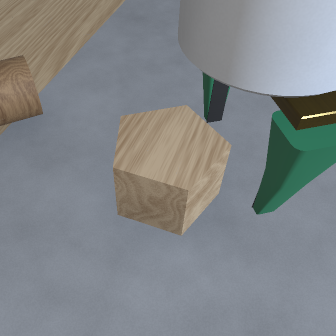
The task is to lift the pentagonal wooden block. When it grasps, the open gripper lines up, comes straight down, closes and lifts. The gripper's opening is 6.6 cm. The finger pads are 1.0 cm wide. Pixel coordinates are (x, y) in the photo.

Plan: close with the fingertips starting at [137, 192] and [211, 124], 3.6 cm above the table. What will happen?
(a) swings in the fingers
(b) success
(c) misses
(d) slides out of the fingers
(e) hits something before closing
b
